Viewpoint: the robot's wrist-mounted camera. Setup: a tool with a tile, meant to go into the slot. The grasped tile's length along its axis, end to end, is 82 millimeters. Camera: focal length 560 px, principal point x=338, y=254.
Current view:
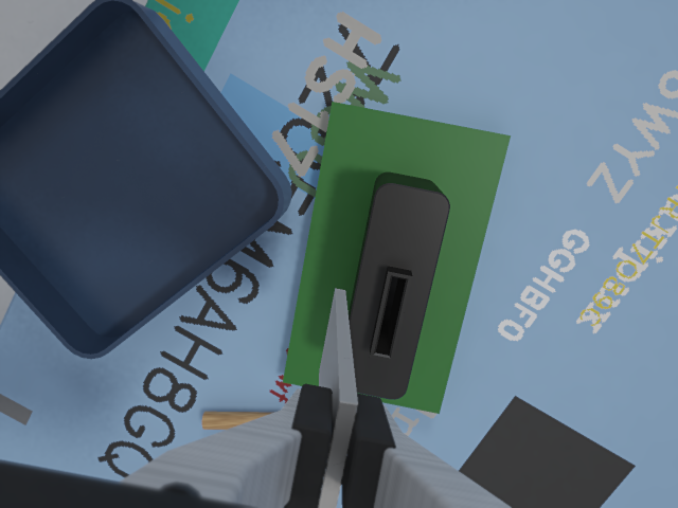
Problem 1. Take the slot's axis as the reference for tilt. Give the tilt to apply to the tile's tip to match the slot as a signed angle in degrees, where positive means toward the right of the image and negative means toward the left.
+5°

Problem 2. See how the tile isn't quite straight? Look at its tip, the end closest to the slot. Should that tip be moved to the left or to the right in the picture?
Right

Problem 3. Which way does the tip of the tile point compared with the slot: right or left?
Left

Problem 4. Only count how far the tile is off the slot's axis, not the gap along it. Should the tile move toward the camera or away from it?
away

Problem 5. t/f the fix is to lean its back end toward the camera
false

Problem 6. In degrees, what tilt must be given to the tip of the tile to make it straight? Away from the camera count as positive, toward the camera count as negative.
-2°

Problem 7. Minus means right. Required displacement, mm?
-20.7 mm

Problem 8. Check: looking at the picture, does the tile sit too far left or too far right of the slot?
Too far left
